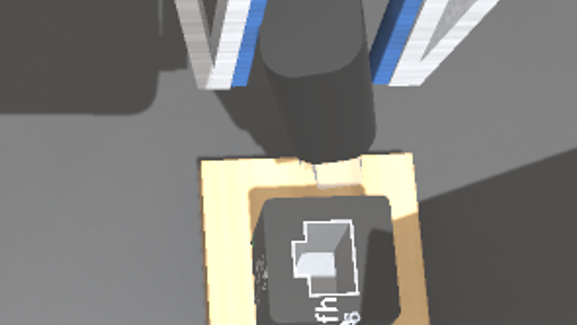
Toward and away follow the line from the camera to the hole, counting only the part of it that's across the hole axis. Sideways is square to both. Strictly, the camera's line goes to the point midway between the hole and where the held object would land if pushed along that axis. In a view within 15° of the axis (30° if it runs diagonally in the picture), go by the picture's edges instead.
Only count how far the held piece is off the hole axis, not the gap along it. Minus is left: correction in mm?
6 mm
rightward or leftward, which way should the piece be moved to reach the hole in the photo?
rightward
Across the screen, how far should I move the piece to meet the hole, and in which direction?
6 mm to the right
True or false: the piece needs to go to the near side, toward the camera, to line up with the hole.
True
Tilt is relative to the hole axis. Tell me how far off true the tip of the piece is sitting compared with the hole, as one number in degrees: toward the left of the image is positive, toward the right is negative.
-12°
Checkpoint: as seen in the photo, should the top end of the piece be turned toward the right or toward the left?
right
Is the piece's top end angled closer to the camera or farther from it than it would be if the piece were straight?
It's angled closer to the camera.
